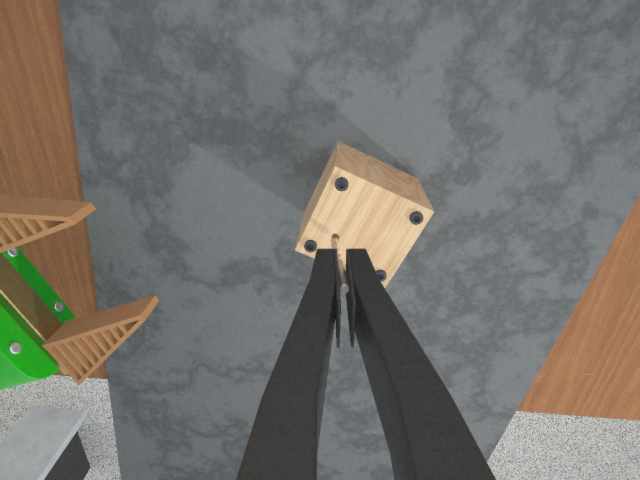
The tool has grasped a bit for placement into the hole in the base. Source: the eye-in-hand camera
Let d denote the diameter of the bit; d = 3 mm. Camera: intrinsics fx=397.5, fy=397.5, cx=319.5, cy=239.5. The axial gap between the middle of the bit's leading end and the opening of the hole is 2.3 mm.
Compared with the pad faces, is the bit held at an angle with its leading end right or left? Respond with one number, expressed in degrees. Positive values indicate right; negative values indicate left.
-1
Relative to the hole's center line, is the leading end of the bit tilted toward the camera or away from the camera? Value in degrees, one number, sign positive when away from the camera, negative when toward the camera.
12
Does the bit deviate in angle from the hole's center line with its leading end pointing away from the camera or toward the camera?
away
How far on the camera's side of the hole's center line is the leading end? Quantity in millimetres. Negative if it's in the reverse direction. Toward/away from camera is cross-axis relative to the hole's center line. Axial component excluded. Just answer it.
0.0
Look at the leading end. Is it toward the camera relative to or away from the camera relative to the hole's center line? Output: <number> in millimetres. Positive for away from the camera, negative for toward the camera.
0.0
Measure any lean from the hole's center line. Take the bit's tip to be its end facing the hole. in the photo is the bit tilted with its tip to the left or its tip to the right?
left
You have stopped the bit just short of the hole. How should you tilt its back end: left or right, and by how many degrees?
Left, 4°
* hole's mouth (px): (335, 237)
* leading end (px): (333, 239)
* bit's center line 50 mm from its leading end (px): (343, 282)
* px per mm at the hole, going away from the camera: 2.0
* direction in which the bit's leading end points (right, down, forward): [-0.02, -0.27, 0.96]
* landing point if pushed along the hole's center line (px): (334, 237)
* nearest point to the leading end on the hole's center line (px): (335, 239)
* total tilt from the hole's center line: 13°
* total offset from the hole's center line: 0.5 mm
